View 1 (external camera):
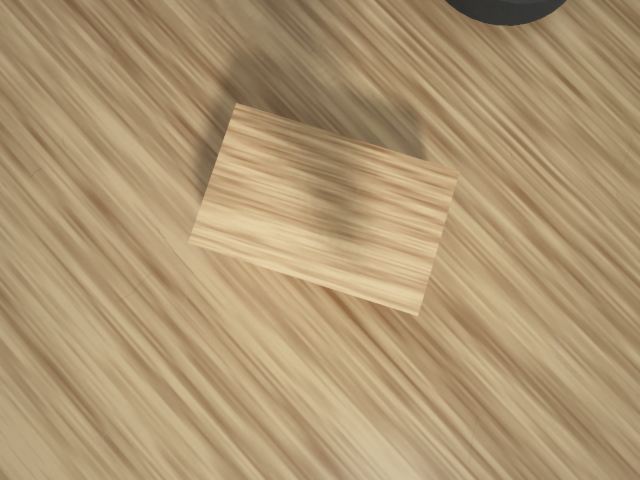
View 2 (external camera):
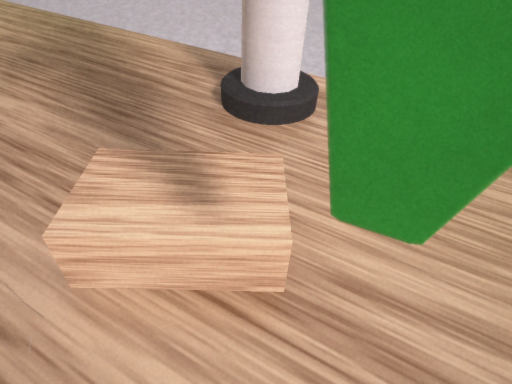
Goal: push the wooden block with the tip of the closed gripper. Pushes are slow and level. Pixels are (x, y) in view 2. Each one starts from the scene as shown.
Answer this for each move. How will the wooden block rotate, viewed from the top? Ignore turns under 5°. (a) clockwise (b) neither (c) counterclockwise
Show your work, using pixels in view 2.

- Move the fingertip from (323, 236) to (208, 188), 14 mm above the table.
Center of mass: (185, 215)
Looking along the push, its line passes 27 mm right of the center of mass.
Pushing on the right turns it counterclockwise.
Answer: c

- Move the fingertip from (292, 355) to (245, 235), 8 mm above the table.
Center of mass: (185, 215)
Looking along the push, its line passes 29 mm right of the center of mass.
Pushing on the right turns it counterclockwise.
Answer: c

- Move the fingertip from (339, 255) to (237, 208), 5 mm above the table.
Center of mass: (185, 215)
Looking along the push, its line passes 31 mm right of the center of mass.
Pushing on the right turns it counterclockwise.
Answer: c

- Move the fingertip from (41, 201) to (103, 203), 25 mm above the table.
Center of mass: (185, 215)
The line of the push goes through the center of mass.
That leaves almost no lever to turn it.
Answer: b

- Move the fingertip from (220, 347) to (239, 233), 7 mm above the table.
Center of mass: (185, 215)
Looking along the push, its line passes 28 mm right of the center of mass.
Pushing on the right turns it counterclockwise.
Answer: c

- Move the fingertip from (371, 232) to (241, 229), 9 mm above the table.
Center of mass: (185, 215)
The line of the push goes through the center of mass.
That leaves almost no lever to turn it.
Answer: b
